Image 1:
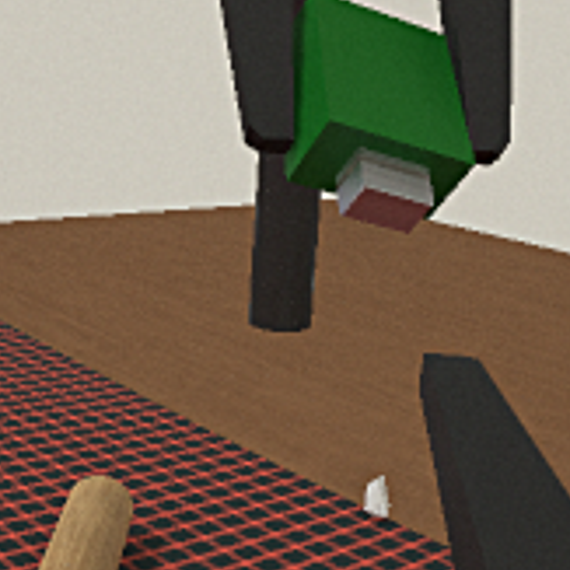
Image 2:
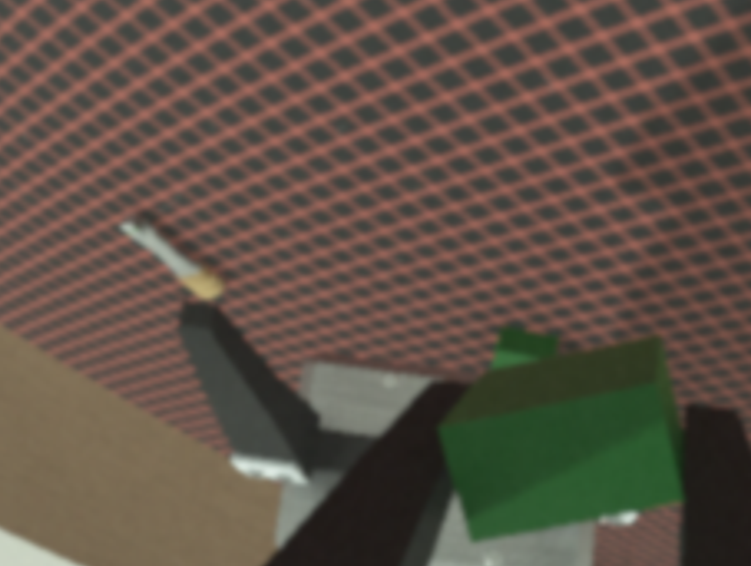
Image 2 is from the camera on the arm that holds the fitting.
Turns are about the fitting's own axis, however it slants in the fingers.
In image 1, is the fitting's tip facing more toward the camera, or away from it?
toward

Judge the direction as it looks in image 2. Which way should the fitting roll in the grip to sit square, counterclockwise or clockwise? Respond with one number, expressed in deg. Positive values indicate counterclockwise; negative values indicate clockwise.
-17.6

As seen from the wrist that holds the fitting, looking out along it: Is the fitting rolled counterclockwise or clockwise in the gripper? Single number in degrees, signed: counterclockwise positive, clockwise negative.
17.6
